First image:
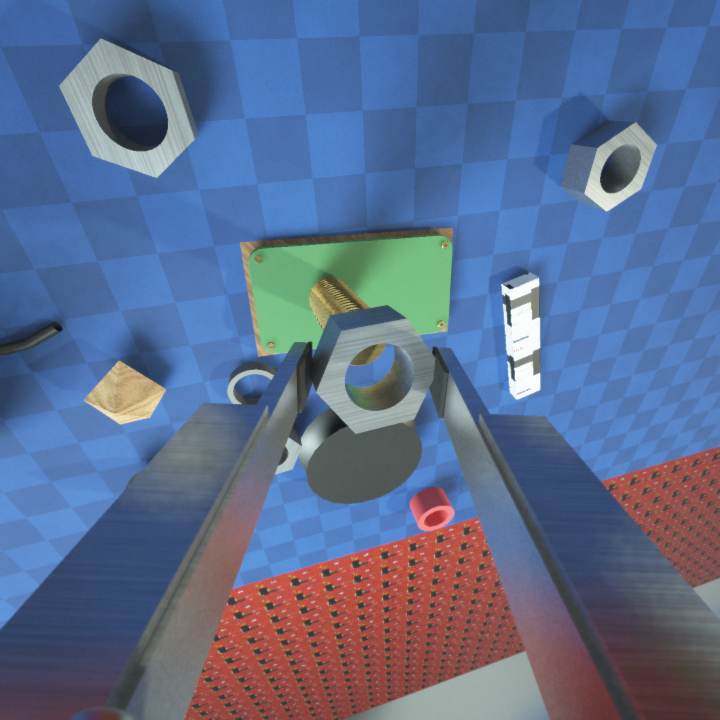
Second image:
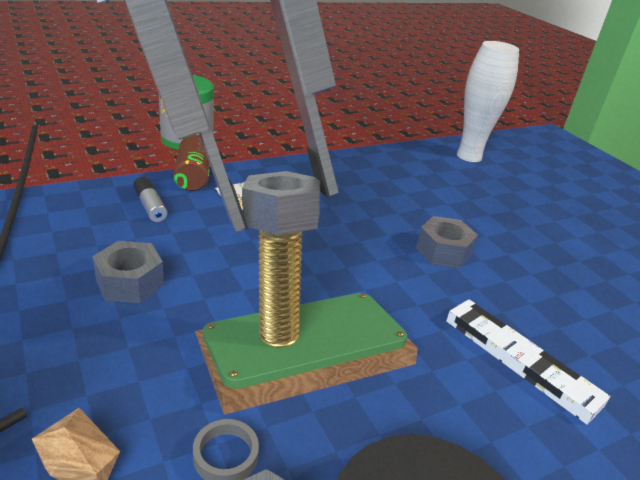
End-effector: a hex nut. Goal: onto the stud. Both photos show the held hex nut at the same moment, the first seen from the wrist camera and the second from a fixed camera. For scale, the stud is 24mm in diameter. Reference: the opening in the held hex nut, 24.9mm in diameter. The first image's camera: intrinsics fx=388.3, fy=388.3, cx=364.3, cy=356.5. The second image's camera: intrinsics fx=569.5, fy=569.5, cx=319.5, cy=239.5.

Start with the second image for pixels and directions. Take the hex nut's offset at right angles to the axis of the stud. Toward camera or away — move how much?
4.2 mm away from the camera.
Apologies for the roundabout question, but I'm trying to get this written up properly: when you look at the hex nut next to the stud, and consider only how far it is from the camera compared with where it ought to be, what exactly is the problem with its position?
It's too close to the camera
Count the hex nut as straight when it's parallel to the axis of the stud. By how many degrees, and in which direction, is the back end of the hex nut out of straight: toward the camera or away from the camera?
3°, away from the camera
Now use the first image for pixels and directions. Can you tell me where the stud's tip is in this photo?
(360, 340)
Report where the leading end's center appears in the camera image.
(364, 357)
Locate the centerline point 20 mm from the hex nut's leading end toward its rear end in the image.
(380, 377)
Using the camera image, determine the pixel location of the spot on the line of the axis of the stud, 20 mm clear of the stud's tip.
(374, 359)
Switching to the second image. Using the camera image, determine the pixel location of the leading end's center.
(282, 219)
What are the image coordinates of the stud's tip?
(280, 229)
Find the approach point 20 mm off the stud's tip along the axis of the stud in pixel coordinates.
(280, 195)
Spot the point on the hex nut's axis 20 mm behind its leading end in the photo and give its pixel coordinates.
(282, 183)
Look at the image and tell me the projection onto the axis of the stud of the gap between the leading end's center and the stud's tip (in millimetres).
7.7 mm
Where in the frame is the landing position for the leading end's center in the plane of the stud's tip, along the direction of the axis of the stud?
(282, 233)
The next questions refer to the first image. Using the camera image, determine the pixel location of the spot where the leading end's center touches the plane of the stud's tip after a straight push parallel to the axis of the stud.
(359, 350)
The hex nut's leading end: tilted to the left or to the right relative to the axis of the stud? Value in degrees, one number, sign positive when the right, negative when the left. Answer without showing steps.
0
